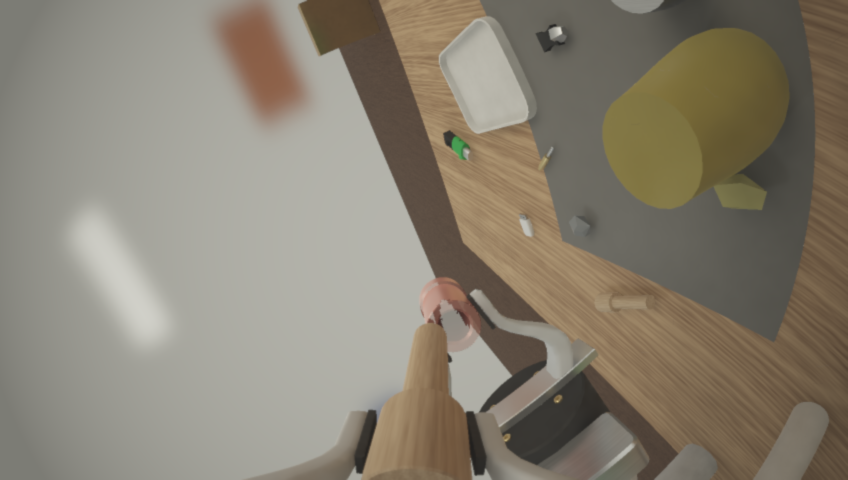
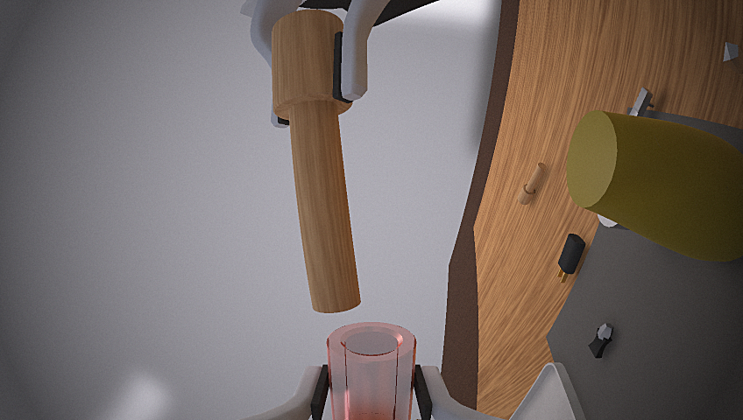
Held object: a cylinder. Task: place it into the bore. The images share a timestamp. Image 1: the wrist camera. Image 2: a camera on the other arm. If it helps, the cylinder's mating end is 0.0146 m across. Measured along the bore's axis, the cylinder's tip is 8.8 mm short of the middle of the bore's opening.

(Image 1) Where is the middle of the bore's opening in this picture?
(454, 327)

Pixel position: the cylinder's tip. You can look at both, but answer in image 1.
(430, 338)

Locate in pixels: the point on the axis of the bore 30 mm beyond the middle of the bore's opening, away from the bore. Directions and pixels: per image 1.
(464, 351)

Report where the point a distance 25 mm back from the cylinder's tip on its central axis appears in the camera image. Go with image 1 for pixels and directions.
(428, 365)

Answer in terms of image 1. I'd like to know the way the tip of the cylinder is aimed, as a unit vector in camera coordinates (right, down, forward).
[0.05, -0.12, 0.99]

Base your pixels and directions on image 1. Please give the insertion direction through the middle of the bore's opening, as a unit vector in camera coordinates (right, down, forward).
[-0.05, -0.05, 1.00]

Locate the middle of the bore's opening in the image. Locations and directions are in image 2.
(371, 339)

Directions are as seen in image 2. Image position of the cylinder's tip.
(336, 304)

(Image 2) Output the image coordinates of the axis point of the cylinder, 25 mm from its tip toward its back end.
(324, 221)

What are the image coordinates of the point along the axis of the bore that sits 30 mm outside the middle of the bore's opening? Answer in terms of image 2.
(371, 237)

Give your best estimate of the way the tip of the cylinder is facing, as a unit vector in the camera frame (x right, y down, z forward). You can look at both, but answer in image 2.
[0.12, 0.99, 0.03]

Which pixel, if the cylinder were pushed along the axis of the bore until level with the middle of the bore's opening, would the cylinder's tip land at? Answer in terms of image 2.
(337, 330)

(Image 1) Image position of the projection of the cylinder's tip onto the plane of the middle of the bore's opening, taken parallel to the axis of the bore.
(429, 331)

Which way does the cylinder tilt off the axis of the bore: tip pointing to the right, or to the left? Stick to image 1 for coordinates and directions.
Right

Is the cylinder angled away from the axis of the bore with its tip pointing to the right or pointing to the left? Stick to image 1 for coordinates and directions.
Right

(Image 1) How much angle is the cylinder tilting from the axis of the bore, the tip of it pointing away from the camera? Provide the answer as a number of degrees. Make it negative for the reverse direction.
-2

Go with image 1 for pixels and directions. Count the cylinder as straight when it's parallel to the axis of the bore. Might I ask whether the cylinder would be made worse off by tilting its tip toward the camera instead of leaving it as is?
Yes

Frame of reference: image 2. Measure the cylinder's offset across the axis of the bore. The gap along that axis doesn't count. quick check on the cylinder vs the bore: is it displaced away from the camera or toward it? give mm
away from the camera, 6.4 mm

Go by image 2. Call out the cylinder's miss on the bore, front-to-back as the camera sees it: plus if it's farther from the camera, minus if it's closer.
+6.4 mm
